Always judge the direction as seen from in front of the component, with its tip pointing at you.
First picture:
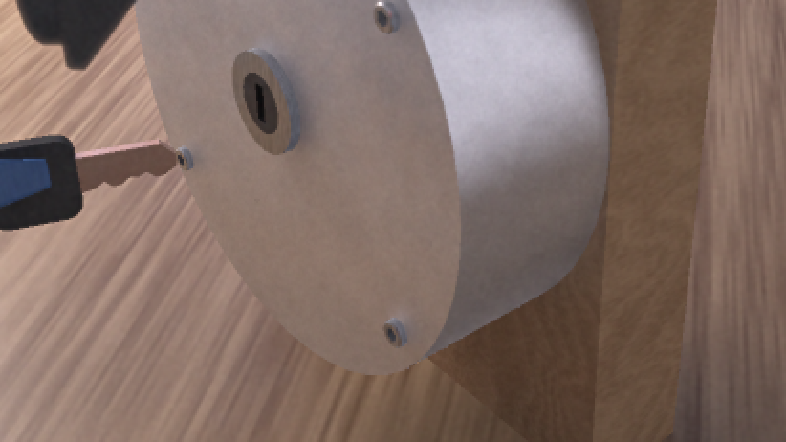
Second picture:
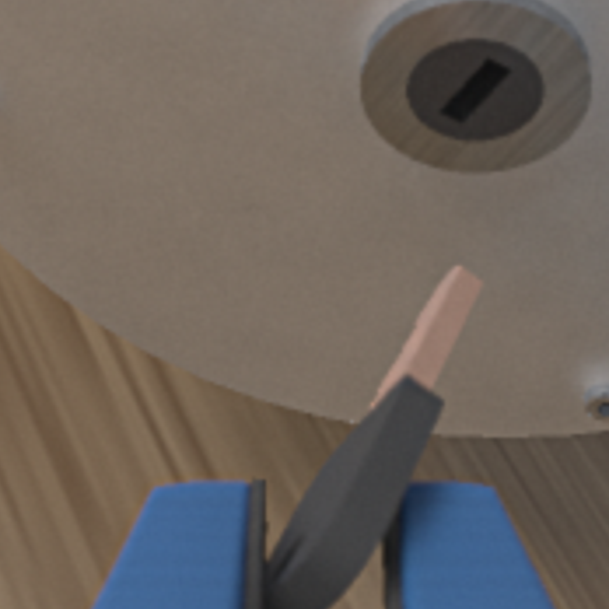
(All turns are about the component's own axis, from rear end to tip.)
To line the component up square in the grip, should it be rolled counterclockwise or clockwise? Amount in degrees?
28 deg clockwise
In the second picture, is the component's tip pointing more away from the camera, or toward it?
Away
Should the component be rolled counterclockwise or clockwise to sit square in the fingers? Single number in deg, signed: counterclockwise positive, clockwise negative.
-28
